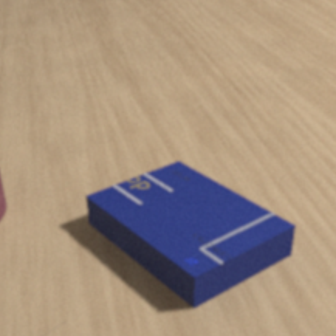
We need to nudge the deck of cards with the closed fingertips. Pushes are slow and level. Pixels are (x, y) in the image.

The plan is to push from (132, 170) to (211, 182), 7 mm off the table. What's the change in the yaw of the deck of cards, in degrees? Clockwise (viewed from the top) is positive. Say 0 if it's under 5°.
27

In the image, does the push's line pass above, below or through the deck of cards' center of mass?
Above it
